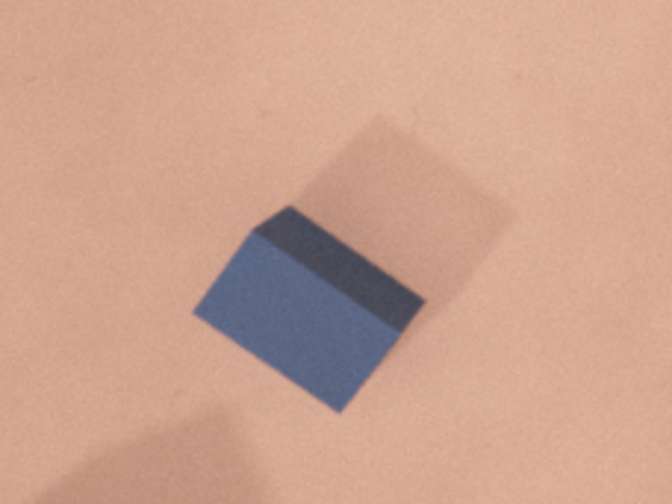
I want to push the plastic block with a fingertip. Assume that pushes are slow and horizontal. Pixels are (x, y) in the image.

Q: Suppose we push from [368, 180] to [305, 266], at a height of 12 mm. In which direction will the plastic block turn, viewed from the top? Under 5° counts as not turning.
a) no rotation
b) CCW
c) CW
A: b
